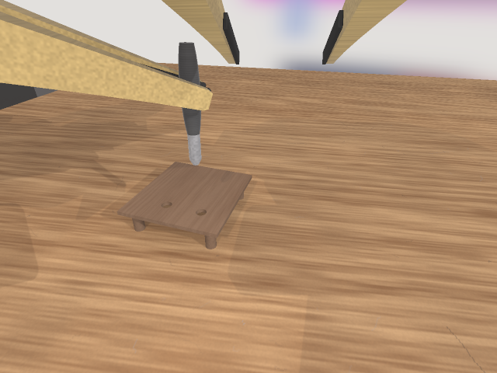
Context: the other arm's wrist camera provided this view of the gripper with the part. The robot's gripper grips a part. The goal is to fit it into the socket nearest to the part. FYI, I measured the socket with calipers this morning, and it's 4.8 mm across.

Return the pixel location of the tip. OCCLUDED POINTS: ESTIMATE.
(195, 163)
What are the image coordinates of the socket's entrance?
(201, 212)
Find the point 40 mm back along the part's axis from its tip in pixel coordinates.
(187, 51)
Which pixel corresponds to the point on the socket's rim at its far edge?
(200, 209)
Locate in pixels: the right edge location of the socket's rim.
(206, 211)
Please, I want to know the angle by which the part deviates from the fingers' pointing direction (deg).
72°
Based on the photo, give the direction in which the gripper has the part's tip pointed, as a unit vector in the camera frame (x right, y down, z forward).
[-0.03, 0.85, 0.53]
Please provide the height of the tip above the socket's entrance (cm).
2.6 cm
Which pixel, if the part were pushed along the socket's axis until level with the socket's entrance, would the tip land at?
(199, 216)
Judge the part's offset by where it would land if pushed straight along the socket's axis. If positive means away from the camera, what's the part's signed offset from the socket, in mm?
-3 mm
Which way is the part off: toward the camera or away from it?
Toward the camera, 3 mm.
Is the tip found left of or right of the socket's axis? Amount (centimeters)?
left, 0.1 cm
